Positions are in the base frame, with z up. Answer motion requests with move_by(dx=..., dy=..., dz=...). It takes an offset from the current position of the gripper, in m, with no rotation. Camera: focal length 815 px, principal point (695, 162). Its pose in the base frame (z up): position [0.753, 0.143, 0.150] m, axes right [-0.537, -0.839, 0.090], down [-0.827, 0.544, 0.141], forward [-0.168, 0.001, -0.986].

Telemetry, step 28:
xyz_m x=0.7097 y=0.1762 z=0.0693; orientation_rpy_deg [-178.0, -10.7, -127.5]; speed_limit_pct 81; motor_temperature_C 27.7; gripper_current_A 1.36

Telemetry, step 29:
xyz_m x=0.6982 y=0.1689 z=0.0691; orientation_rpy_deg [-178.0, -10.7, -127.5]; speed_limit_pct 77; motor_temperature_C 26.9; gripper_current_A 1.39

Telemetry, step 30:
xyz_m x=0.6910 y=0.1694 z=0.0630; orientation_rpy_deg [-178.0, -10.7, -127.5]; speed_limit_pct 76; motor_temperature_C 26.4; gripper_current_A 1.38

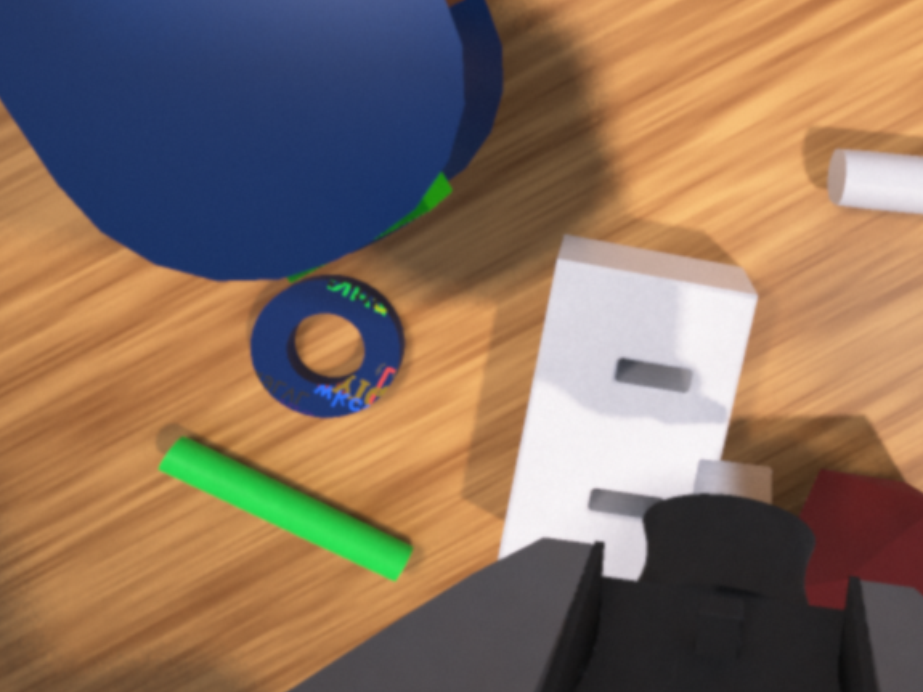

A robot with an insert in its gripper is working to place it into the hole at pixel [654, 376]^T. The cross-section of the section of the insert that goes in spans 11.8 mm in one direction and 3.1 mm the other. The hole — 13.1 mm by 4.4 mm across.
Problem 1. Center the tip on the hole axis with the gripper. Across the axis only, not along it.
move_by(dx=0.0164, dy=0.0041, dz=0.0000)
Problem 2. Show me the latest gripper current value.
1.38 A
